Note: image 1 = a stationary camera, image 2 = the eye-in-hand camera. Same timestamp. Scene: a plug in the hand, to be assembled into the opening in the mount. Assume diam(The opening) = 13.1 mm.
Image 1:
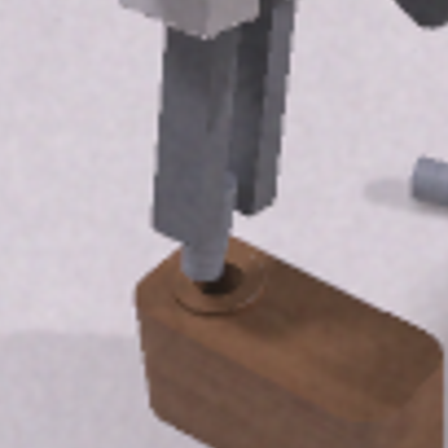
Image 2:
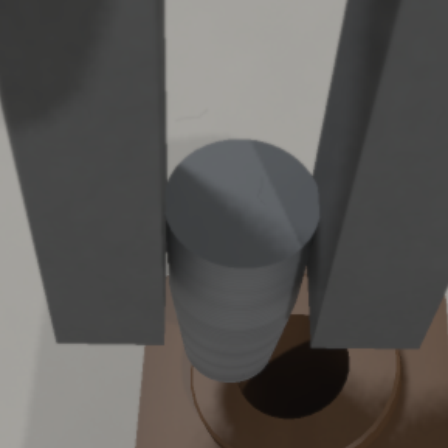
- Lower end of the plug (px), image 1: [202, 271]
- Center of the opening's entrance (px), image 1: [218, 278]
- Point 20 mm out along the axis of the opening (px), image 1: [212, 220]
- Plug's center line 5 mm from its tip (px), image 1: [203, 254]
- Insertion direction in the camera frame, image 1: [0.01, 0.72, 0.69]
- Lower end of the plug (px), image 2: [228, 341]
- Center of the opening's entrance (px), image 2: [291, 365]
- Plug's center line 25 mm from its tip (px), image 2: [241, 212]
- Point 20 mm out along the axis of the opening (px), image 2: [257, 278]
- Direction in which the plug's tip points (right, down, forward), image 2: [-0.01, 0.50, 0.86]
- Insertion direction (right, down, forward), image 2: [0.25, 0.49, 0.84]
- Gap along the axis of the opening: 7.0 mm
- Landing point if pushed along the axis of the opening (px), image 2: [241, 368]
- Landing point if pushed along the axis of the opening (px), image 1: [204, 291]

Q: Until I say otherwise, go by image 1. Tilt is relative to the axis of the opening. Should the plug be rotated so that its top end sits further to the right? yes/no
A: no

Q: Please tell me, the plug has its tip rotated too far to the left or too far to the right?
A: Too far to the left.

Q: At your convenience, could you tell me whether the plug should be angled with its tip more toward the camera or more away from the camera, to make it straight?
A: Away

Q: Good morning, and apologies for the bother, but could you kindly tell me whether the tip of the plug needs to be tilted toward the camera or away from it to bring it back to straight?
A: Away

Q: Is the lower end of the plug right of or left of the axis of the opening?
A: Left

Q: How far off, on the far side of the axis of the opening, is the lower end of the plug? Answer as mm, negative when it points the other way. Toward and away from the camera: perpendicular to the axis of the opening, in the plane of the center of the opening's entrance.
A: -4.2

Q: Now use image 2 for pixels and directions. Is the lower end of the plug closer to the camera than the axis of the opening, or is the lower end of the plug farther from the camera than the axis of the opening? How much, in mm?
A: Farther, 2.2 mm

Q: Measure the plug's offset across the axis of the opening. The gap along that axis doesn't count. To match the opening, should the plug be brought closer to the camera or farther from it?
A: Closer

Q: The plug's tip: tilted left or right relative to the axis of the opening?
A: Left
